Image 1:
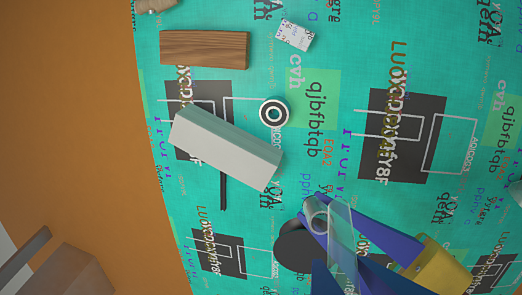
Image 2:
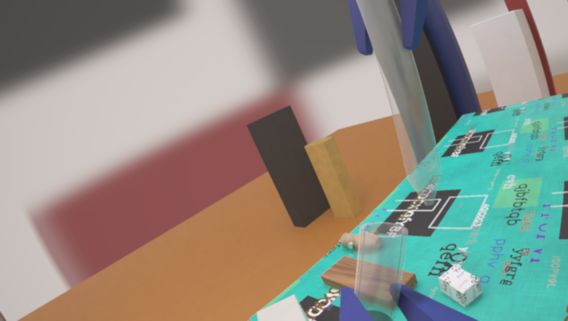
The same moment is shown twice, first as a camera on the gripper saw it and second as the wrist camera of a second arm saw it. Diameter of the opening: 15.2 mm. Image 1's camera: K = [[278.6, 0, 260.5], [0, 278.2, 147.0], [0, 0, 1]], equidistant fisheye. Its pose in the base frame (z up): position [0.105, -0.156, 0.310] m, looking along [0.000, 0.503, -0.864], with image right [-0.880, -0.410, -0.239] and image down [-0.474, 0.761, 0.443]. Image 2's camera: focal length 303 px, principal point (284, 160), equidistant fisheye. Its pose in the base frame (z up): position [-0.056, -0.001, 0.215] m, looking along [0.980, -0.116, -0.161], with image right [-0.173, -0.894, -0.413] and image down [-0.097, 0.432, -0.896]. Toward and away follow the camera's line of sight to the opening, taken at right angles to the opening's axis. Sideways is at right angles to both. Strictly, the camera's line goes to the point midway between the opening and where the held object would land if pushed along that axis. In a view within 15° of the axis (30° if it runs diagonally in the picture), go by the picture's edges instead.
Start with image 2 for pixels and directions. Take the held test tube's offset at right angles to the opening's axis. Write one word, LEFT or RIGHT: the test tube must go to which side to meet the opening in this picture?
LEFT
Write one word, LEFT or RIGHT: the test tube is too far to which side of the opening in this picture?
RIGHT
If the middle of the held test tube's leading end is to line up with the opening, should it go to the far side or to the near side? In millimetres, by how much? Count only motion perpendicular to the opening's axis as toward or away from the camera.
near side, 13.4 mm
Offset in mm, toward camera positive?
-13.4 mm
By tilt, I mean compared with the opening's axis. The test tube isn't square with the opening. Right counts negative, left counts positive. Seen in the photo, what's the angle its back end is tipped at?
15°
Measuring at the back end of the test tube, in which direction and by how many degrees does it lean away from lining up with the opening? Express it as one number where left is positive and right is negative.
+15°
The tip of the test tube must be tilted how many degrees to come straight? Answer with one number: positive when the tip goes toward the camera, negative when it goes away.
+7°
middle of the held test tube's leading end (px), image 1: (338, 198)
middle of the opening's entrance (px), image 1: (321, 222)
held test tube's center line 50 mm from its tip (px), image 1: (341, 243)
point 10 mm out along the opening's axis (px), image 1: (323, 227)
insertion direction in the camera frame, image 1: [0.04, -0.08, 1.00]
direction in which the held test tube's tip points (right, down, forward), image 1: [0.21, -0.30, 0.93]
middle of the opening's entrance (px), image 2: (383, 229)
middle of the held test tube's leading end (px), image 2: (429, 203)
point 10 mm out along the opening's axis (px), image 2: (385, 203)
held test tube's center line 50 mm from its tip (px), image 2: (402, 82)
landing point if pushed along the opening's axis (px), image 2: (427, 222)
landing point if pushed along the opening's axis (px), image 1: (335, 195)
